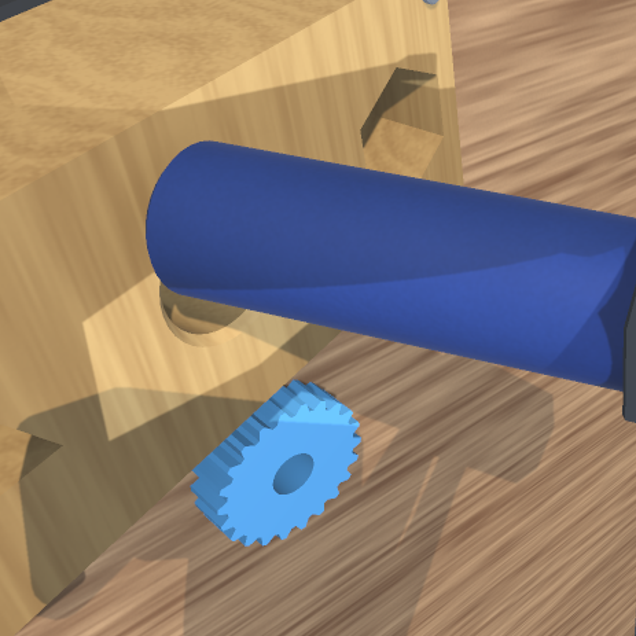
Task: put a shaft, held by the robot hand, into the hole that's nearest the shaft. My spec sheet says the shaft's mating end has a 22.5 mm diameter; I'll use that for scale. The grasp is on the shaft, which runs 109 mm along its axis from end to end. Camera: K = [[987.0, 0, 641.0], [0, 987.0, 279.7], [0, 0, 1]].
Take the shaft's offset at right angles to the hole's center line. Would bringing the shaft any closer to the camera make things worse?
Yes
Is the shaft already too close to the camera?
Yes
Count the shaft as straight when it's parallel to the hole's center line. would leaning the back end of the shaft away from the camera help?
no
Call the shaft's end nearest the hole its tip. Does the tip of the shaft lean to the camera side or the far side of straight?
It leans to the camera side, by 5°.
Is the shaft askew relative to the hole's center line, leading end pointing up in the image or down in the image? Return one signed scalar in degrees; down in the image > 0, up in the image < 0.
+8
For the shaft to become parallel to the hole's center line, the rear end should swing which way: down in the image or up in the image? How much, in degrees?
8° down
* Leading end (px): (195, 217)
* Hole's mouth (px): (227, 268)
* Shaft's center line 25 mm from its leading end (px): (353, 249)
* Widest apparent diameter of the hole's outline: 147 px
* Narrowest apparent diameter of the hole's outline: 100 px
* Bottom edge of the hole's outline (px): (198, 336)
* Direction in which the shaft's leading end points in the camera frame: [-0.96, -0.19, 0.20]
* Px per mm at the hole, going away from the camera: 4.4
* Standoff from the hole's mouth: 3.4 mm
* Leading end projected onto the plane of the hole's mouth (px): (177, 210)
